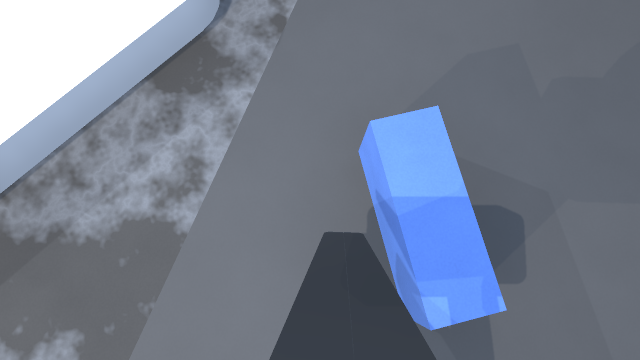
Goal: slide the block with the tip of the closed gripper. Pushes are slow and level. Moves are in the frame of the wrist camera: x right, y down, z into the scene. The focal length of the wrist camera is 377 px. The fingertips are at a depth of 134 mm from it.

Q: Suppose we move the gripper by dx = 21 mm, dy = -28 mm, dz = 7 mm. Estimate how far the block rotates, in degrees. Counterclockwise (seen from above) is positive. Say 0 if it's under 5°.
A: -10

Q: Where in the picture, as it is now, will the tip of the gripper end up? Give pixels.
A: (396, 159)

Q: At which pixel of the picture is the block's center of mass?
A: (420, 217)

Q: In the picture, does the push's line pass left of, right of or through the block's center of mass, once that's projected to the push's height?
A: Left of it

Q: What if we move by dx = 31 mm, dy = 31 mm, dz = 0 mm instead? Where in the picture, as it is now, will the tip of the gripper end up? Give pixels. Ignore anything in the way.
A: (429, 322)

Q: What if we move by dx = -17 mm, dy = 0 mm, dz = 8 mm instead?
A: (296, 233)
